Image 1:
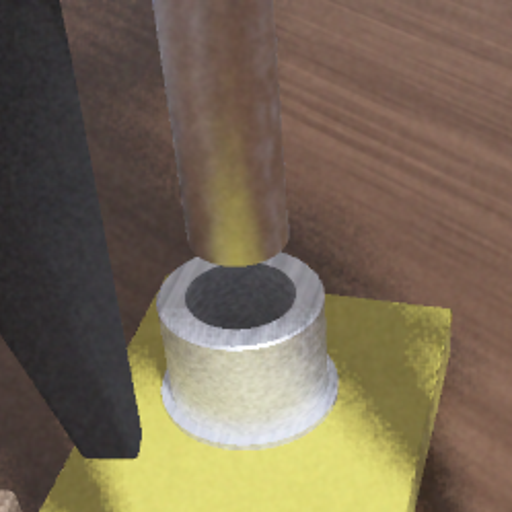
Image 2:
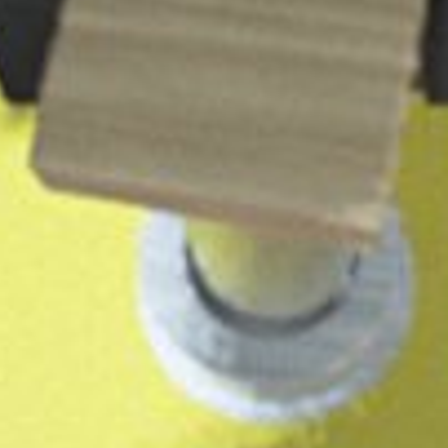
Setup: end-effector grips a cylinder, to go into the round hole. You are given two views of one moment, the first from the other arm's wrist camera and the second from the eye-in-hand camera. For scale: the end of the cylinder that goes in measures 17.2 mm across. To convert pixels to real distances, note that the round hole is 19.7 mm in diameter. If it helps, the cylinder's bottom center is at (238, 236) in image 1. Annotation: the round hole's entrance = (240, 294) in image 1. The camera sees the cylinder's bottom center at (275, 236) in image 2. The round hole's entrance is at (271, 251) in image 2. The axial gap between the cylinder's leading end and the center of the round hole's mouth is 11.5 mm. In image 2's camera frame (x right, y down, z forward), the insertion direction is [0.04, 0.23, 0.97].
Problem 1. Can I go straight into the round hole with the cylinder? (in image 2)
Yes. It's lined up and straight, so push it straight in.
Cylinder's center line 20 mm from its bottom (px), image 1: (227, 128)
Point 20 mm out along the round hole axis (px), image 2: (264, 214)
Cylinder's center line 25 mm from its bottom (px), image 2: (265, 182)
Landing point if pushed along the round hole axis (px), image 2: (278, 256)
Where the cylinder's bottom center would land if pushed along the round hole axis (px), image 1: (244, 291)
